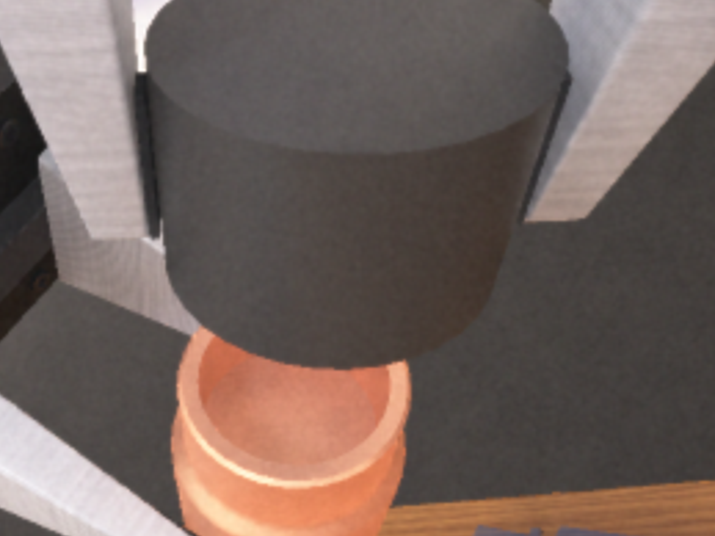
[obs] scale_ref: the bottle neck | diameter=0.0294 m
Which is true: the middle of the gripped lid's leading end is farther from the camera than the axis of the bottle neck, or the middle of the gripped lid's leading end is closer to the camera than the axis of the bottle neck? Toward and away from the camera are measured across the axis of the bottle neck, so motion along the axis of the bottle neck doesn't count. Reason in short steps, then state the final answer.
Leading end at (326, 249), bottle neck at (293, 378)
Gap along the axis ≈ 22.0 mm
Pushed straight on, it lands at (310, 365)
Its miss has a component of 14.6 px farther from the camera
Scale that way ≈ 6.7 px/mm
Offset = 14.6 / 6.7 = 2.2 mm
Final answer: Farther

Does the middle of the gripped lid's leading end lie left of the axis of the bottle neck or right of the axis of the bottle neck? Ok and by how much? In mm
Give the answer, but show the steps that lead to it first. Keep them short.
Leading end at (326, 249), bottle neck at (293, 378)
Gap along the axis ≈ 22.0 mm
Pushed straight on, it lands at (310, 365)
Its miss has a component of 15.8 px right
Scale that way ≈ 7.97 px/mm
Offset = 15.8 / 7.97 = 2.0 mm
Final answer: Right, 2.0 mm

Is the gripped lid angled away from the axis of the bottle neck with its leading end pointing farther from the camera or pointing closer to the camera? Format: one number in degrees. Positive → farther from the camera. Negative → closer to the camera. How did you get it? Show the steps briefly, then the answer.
If it were straight, the gripped lid would be seen about 41° from end-on
It's seen about 50° from end-on
Its back end leans 50 - 41 = 9° farther from the camera, so its leading end points closer to the camera
Final answer: -9
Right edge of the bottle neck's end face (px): (407, 391)
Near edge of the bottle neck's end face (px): (280, 479)
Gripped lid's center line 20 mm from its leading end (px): (347, 59)
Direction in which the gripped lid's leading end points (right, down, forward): [0.04, 0.63, 0.77]
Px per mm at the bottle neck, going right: 8.0
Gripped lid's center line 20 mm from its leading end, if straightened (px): (349, 82)
